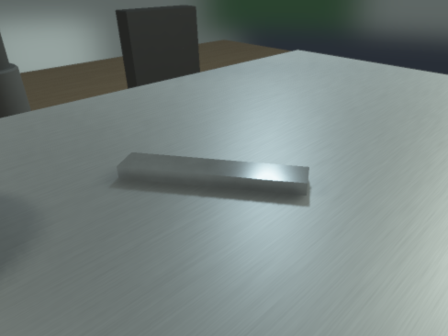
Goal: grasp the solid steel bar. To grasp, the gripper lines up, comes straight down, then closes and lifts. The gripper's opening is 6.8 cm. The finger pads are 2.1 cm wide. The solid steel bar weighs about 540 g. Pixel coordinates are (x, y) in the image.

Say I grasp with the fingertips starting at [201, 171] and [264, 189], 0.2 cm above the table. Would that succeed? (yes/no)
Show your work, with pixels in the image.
Way in: a finger hits the solid steel bar at [198, 158].
Answer: no
